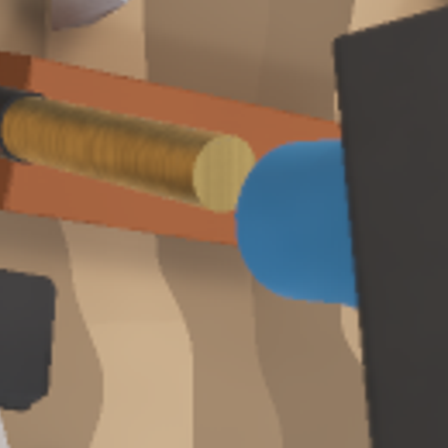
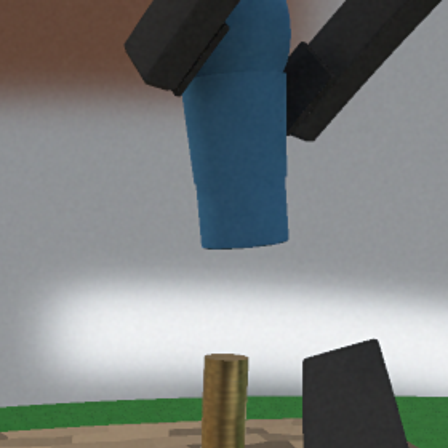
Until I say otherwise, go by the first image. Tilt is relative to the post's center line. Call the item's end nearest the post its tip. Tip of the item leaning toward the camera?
No
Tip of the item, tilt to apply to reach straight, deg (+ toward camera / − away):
7°
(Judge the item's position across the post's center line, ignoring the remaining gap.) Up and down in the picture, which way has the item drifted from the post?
Down
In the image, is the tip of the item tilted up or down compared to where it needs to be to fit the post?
down
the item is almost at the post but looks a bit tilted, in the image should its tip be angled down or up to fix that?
its tip should be angled up.
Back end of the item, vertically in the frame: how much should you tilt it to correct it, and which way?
7°, down
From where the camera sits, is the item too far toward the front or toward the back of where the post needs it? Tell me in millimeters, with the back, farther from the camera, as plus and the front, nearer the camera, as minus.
-6 mm
